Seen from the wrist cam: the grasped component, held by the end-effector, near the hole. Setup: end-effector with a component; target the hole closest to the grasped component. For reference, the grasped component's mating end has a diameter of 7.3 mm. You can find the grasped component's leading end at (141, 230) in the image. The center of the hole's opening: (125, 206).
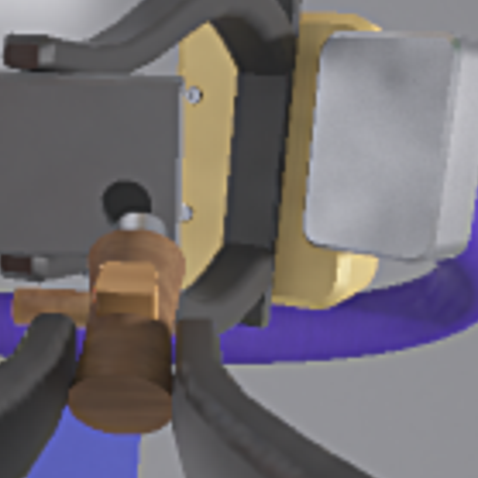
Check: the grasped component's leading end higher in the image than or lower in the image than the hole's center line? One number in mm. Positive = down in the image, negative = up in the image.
-0.9
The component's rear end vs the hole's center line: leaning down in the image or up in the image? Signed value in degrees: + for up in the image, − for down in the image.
-33.3
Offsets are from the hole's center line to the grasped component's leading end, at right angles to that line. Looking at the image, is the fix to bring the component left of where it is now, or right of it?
The fix is to bring it left.
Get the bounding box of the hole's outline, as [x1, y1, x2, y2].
[100, 180, 151, 231]
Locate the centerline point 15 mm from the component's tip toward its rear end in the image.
(131, 314)
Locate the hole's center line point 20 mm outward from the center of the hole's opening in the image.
(119, 233)
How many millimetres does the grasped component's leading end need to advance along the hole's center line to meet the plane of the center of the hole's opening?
Hard to tell when looking along the axis: probably 9 to 25 mm. A look from the side would settle it.
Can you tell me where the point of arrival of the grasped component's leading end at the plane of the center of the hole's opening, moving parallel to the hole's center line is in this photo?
(145, 200)
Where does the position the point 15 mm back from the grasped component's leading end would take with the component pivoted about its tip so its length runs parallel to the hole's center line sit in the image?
(137, 256)
